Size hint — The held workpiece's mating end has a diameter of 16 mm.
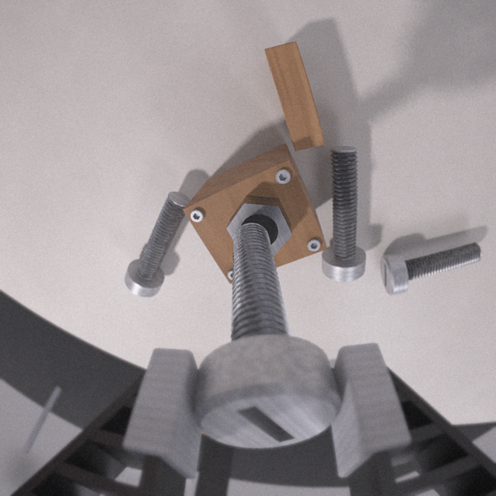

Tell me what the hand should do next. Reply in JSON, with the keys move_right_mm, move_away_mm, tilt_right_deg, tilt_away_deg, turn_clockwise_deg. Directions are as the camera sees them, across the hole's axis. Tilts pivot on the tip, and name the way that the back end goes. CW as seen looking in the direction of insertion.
{"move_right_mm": 2.9, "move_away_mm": -2.9, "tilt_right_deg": -7, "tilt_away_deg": 3, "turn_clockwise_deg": 0}

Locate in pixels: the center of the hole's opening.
(259, 231)

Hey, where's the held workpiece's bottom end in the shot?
(251, 238)

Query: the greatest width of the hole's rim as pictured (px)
38

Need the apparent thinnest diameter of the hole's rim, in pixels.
34

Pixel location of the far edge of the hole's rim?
(256, 247)

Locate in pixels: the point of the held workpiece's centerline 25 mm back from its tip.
(254, 270)

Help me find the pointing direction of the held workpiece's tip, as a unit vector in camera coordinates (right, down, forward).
[-0.04, -0.47, 0.88]

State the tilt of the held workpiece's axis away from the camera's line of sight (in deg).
27.1

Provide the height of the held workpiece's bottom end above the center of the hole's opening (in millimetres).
2.2

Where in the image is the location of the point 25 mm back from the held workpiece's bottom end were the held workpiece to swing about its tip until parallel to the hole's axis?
(244, 271)

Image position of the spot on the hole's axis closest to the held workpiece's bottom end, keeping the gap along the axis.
(258, 233)

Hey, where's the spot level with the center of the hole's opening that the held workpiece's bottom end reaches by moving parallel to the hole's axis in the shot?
(251, 236)
